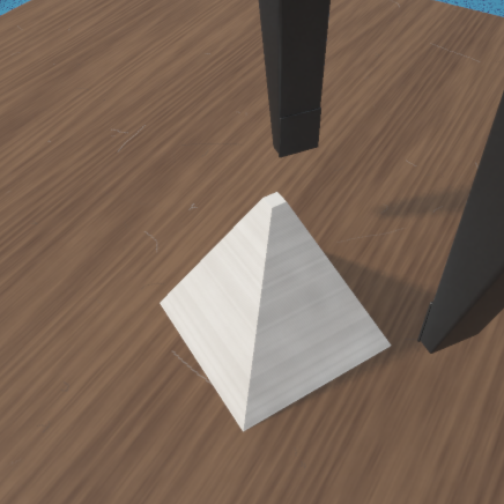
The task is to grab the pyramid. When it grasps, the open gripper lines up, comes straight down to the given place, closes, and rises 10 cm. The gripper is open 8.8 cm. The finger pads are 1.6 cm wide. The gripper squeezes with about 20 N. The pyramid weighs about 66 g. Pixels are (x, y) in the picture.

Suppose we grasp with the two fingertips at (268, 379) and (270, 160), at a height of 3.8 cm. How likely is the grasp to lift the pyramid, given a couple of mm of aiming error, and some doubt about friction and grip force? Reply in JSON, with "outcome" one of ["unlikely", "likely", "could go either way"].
{"outcome": "could go either way"}
